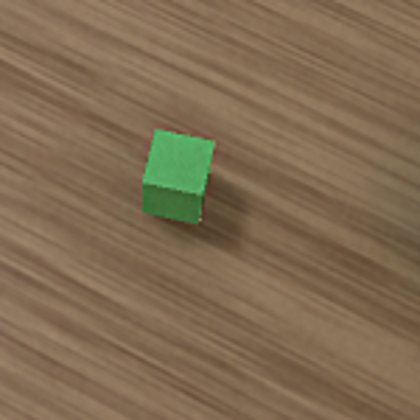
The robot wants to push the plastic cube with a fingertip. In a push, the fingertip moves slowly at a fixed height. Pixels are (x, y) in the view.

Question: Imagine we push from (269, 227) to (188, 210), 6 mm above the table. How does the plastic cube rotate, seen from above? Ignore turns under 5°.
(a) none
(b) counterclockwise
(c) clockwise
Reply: c
